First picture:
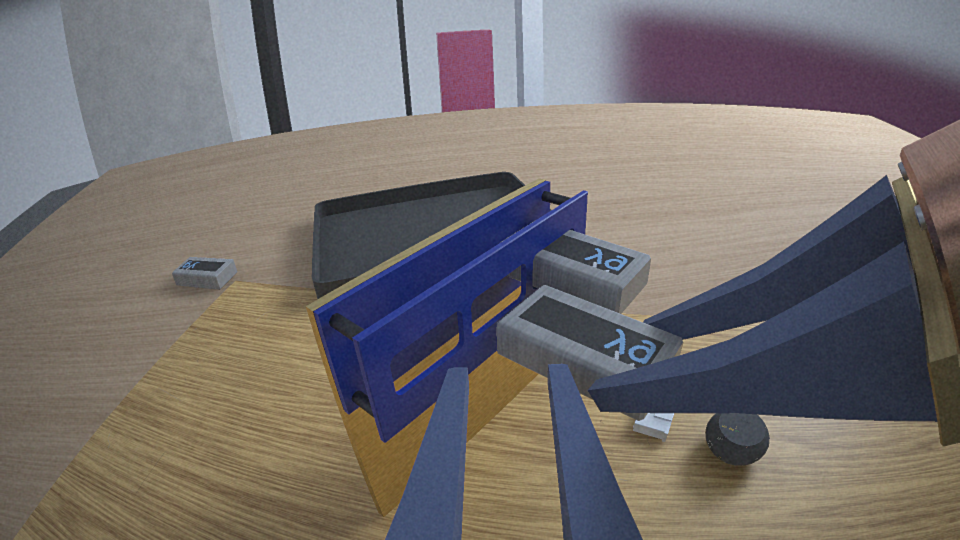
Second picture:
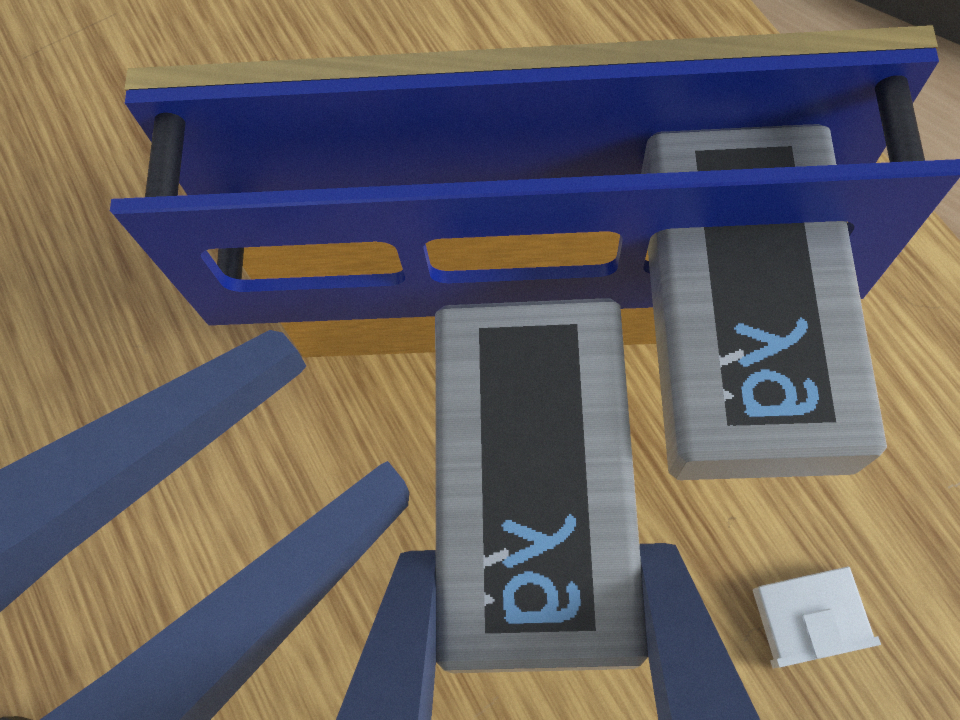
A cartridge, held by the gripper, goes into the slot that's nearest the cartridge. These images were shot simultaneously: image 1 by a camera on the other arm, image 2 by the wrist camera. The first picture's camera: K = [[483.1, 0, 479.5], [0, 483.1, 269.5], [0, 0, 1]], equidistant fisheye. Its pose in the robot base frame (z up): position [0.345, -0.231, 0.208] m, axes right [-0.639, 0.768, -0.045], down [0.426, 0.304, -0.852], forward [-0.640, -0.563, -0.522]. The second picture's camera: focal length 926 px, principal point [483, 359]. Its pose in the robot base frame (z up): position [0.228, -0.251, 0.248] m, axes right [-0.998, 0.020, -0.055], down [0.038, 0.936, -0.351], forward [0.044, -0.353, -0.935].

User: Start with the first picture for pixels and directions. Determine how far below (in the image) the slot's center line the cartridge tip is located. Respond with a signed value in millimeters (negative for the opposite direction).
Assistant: 3.4

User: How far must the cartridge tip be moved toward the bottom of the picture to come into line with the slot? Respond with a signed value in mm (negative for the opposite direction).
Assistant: -3.4

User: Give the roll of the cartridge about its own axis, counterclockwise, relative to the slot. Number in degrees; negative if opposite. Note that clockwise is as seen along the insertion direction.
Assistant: 0

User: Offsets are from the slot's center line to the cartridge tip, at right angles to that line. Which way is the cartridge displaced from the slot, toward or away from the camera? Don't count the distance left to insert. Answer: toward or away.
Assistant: away

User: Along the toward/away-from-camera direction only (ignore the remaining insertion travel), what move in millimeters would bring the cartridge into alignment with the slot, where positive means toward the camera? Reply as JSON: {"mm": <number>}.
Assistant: {"mm": 3.7}

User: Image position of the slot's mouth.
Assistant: [500, 299]

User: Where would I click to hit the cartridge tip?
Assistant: [520, 317]

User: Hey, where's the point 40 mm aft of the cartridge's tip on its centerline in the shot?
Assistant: [614, 358]

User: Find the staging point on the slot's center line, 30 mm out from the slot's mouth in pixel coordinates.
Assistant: [568, 327]

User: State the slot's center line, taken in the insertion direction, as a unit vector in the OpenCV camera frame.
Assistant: [-0.77, -0.30, 0.56]

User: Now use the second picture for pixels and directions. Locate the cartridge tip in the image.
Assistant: [527, 316]

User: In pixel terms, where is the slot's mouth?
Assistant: [523, 258]

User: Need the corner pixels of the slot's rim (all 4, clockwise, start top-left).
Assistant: [421, 239], [624, 230], [616, 276], [432, 284]

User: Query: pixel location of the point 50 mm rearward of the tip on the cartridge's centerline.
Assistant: [539, 608]

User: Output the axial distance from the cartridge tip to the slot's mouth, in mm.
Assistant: 8.9 mm

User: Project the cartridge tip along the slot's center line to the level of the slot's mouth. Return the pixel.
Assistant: [525, 271]

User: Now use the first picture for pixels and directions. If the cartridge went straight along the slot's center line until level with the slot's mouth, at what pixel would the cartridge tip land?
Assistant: [501, 309]

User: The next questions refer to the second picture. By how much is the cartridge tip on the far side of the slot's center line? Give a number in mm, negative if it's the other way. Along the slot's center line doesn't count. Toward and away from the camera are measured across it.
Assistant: 5.0

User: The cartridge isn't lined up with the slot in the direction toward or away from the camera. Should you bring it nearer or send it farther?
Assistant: Nearer
